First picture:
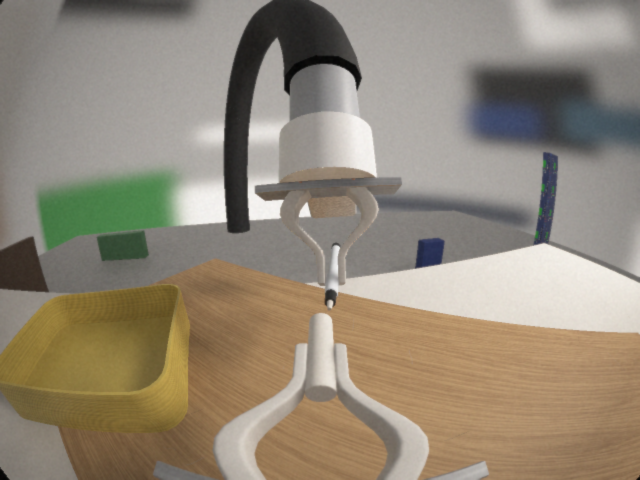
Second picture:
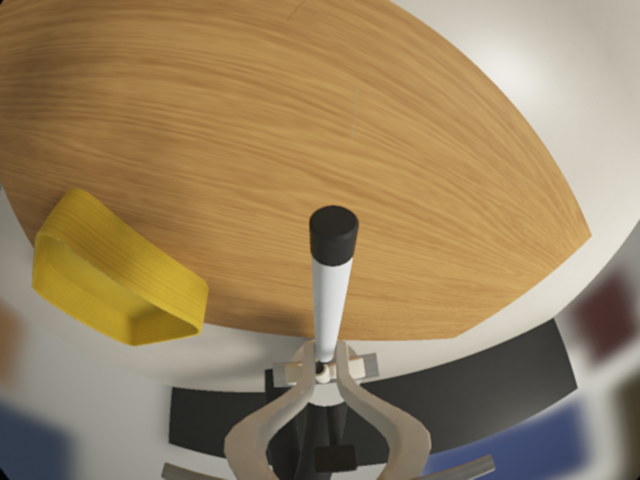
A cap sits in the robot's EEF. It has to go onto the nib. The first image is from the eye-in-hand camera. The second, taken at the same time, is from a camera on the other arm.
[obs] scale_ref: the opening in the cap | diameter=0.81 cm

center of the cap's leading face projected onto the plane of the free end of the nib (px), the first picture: (322, 307)
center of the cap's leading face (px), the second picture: (317, 367)
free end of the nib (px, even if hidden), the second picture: (323, 361)
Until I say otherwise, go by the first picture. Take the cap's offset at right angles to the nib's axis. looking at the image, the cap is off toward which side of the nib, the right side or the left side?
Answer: the left side
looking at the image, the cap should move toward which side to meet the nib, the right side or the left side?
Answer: the right side
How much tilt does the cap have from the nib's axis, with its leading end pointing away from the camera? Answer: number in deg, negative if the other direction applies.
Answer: -2
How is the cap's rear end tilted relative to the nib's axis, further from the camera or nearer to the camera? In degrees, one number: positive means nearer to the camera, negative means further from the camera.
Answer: -2
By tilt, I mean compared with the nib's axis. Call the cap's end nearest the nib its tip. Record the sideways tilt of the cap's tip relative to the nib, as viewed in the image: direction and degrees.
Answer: Left, 5°
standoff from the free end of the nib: 13.5 mm
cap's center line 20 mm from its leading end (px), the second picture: (320, 372)
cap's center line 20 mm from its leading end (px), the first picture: (320, 349)
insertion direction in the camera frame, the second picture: [0.01, -0.66, -0.75]
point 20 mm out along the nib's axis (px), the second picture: (323, 368)
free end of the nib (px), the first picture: (329, 309)
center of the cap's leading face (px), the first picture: (320, 321)
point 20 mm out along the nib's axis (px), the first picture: (326, 331)
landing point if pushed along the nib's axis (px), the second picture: (317, 363)
